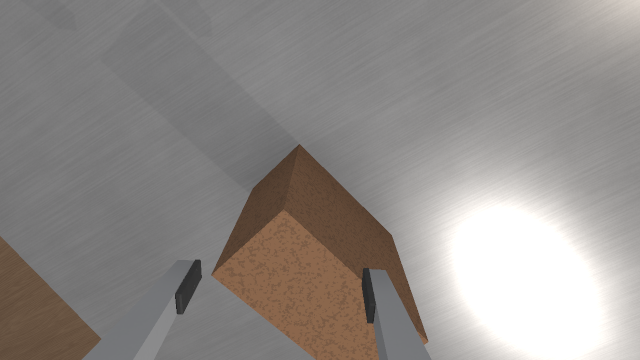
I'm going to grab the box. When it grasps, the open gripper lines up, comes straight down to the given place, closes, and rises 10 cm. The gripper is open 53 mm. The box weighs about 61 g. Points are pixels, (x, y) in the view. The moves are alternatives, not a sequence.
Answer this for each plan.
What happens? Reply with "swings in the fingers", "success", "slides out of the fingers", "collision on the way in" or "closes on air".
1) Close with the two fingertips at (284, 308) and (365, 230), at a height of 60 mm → success
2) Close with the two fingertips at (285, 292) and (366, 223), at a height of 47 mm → success
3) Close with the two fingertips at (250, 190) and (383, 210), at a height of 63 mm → slides out of the fingers
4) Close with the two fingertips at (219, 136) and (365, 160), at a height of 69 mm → closes on air
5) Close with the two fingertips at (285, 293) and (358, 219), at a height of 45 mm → success
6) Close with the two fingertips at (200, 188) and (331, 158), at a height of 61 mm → closes on air
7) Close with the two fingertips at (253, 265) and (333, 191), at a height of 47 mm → success
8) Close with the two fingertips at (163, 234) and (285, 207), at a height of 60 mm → collision on the way in
